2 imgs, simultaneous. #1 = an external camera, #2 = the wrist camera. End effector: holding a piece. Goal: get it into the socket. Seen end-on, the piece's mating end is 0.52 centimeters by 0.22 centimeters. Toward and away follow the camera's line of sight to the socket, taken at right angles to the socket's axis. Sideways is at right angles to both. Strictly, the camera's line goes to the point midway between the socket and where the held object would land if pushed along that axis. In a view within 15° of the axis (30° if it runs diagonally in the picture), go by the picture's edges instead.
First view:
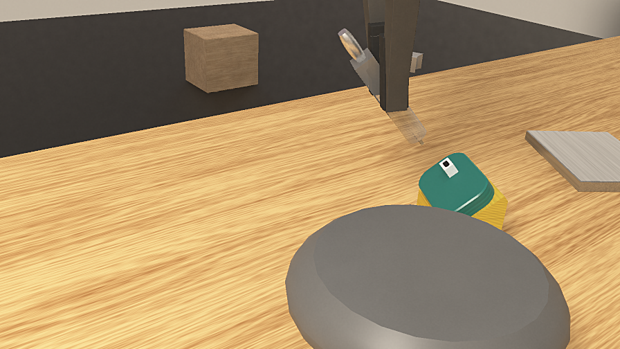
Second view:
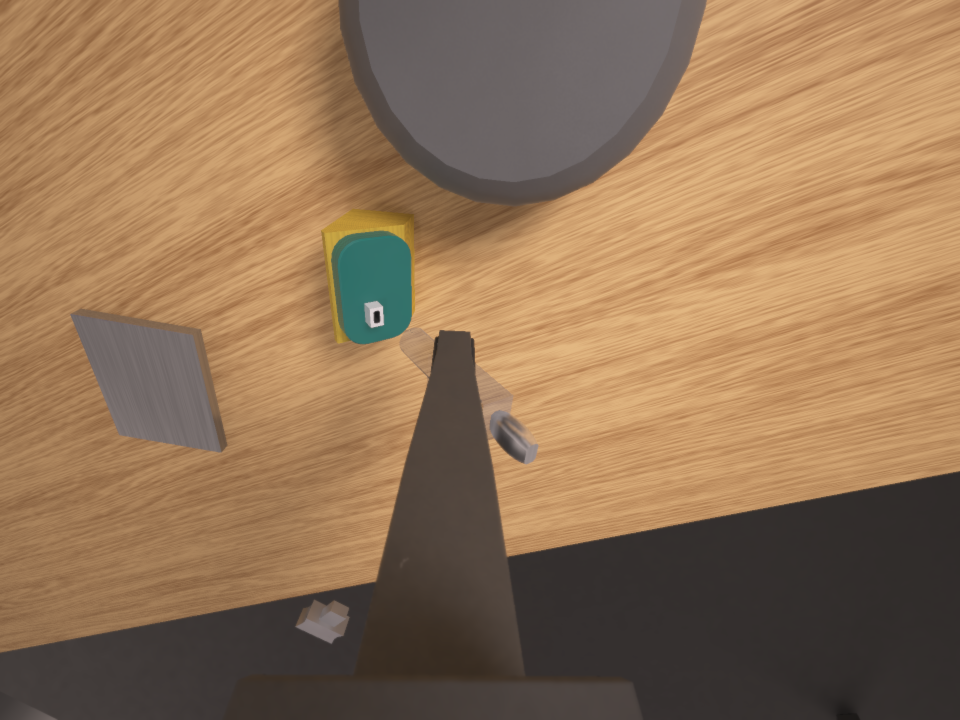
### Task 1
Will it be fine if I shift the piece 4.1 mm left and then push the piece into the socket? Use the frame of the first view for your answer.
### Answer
Not yet. That move goes the wrong way. Roll the piece 2.7° counterclockwise, as seen from its rear end. Shift the piece 4.1 mm right. Then push it straight in.
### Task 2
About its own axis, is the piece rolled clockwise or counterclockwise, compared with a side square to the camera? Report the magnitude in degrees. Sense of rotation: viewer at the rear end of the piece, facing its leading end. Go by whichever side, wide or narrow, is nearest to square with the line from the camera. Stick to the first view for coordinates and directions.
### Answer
Hard to tell from this view: somewhere between 9.0° clockwise and 37.0° counterclockwise. I'd look again from closer, or from another side.
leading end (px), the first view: (421, 142)
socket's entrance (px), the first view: (446, 163)
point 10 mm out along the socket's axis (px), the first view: (437, 151)
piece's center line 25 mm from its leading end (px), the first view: (398, 110)
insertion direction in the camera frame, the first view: [0.59, 0.68, 0.44]
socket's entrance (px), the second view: (376, 317)
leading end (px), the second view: (407, 335)
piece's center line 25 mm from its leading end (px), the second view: (437, 364)
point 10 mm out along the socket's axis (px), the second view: (386, 326)
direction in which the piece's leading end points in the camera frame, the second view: [-0.56, -0.48, 0.68]
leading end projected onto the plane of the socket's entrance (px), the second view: (385, 314)
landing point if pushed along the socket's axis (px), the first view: (440, 168)
